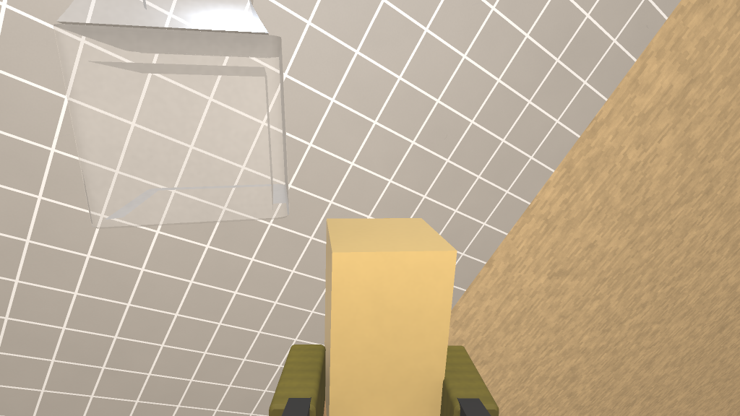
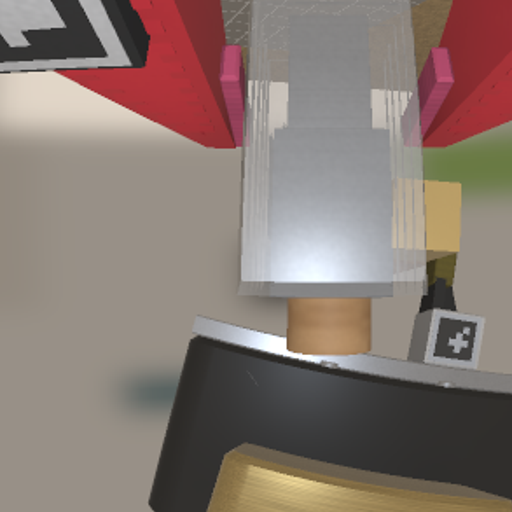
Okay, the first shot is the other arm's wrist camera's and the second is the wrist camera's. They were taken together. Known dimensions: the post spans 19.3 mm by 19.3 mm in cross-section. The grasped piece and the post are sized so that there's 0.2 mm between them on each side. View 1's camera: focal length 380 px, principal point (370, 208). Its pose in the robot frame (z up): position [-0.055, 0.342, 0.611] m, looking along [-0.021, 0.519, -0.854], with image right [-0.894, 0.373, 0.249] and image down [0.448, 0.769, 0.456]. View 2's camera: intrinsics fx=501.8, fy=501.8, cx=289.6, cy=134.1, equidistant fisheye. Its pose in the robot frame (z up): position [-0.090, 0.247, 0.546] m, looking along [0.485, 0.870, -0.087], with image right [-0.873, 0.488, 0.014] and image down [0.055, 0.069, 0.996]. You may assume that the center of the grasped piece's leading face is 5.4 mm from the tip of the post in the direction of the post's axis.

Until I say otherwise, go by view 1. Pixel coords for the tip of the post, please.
(384, 232)
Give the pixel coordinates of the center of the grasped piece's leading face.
(209, 201)
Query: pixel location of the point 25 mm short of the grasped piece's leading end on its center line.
(191, 31)
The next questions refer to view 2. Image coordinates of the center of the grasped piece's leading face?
(323, 202)
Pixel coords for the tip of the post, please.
(427, 214)
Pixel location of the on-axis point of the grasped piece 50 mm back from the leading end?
(329, 152)
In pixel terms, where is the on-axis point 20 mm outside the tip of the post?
(448, 200)
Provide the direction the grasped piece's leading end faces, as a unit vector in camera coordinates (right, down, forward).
[0.05, 0.29, 0.96]
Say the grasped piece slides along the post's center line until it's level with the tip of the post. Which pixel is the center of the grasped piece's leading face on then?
(322, 206)
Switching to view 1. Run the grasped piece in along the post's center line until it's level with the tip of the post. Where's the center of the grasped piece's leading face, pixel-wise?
(211, 233)
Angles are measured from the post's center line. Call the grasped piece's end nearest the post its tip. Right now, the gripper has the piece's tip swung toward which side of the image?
Right
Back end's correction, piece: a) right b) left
a
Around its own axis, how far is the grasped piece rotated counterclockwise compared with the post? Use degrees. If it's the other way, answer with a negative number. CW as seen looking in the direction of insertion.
+4.9
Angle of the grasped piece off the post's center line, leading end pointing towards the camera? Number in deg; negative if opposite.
-1.8
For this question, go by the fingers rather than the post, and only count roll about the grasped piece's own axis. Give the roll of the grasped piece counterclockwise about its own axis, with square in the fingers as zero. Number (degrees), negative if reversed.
-1.0
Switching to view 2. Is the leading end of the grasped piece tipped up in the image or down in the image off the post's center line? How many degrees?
Up, 1.6 degrees
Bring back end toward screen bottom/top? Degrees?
Toward screen top, 1.6°
